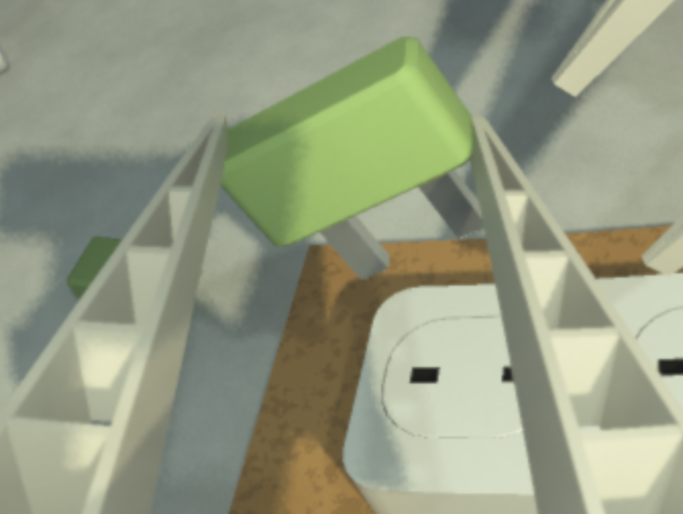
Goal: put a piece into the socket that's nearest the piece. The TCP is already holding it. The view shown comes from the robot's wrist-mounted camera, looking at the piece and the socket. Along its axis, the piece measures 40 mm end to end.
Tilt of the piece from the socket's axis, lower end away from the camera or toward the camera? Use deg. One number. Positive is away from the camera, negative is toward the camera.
-12

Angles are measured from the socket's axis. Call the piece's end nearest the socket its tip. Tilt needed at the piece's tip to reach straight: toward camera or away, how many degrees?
Away, 12°

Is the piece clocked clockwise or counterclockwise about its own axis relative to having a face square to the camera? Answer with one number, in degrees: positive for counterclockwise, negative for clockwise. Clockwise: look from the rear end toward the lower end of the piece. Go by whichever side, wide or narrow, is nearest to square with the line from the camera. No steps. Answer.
-26

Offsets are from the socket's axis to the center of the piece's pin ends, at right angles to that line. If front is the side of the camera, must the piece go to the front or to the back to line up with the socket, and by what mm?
To the back, 0.9 mm.

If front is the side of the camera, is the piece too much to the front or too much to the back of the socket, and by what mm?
Too much to the front, 0.9 mm.

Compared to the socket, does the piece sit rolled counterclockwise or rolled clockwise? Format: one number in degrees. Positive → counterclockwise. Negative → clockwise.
+10

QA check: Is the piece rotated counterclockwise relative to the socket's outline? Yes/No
Yes

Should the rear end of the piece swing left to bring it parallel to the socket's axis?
no

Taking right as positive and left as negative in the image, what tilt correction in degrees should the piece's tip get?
-15°
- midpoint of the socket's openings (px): [470, 374]
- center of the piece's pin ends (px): [424, 248]
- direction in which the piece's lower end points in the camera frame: [0.55, 0.75, 0.36]
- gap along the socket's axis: 48.2 mm
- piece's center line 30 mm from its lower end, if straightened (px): [383, 139]
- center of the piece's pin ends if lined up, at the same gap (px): [422, 245]
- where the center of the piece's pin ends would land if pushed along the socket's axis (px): [472, 377]
